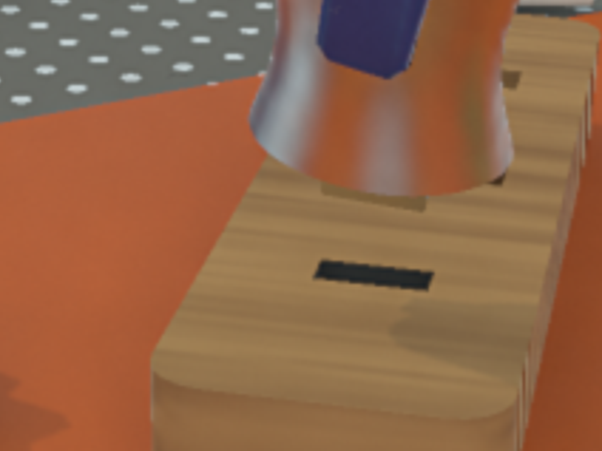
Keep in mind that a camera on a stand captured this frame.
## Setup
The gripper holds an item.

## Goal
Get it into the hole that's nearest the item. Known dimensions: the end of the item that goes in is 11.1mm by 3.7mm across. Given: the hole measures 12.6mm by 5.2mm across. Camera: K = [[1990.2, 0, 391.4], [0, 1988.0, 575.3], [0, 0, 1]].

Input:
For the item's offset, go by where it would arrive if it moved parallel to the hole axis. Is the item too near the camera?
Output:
Yes
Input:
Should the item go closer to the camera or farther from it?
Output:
Farther
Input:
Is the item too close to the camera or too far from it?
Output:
Too close
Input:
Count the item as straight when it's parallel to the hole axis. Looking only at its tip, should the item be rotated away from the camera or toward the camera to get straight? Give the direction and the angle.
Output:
Toward the camera, 19°
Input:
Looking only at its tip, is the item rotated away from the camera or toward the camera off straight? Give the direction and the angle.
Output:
Away from the camera, 19°
